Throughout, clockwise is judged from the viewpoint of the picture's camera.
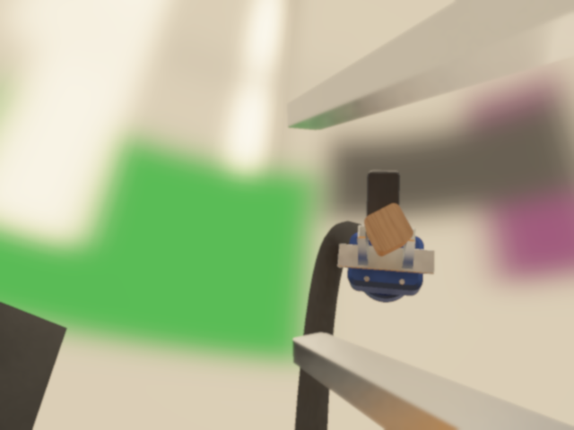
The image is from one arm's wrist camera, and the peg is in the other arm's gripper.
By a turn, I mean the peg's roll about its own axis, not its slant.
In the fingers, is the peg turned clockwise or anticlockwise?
Anticlockwise

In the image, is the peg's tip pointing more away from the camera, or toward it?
Toward
